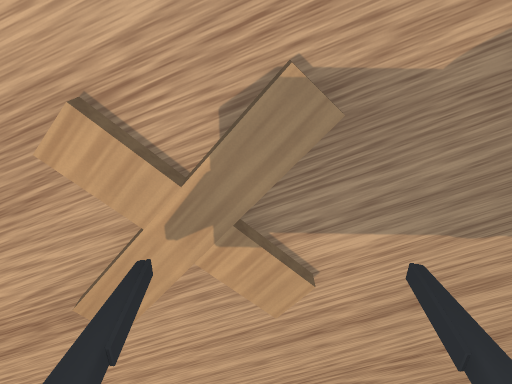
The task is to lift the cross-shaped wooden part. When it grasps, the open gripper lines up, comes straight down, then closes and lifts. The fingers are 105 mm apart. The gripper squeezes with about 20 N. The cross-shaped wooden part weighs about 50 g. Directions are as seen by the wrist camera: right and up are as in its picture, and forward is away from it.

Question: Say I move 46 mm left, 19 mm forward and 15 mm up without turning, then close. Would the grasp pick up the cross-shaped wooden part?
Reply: Yes
